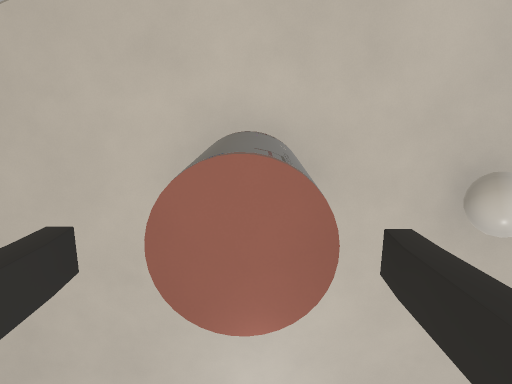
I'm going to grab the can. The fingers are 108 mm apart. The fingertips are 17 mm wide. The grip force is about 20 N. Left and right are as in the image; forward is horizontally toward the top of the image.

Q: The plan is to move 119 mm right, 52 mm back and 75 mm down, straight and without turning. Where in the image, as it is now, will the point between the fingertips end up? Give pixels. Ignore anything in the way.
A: [442, 282]

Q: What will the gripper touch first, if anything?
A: The can
